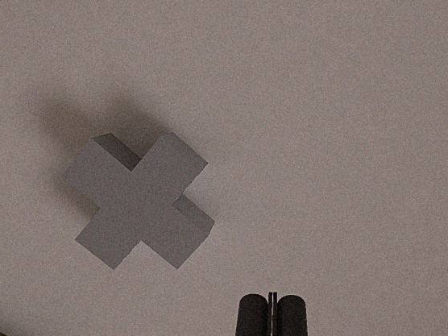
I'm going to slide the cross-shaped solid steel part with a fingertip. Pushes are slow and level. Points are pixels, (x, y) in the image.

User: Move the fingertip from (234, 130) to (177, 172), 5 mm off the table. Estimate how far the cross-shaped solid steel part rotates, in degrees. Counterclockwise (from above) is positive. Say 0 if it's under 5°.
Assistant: 0
